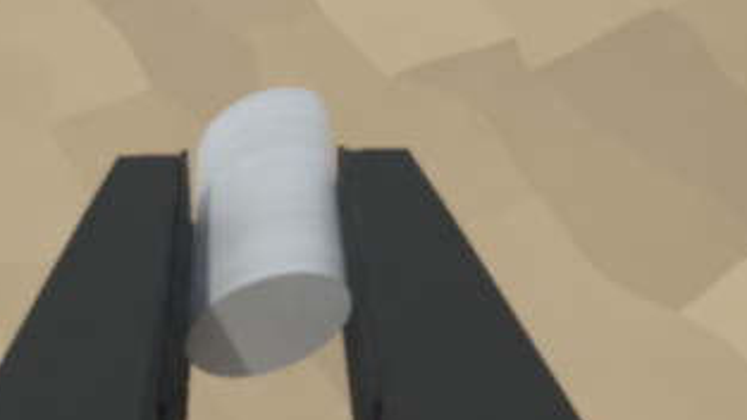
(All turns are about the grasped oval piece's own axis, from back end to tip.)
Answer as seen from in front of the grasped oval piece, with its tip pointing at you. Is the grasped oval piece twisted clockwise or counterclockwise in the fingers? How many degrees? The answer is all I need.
Clockwise, 30°
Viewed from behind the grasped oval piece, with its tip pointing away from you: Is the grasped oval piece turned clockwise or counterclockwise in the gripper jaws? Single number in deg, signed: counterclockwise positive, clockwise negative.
30
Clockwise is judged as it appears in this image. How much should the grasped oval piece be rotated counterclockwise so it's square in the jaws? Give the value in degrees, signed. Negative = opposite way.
-30
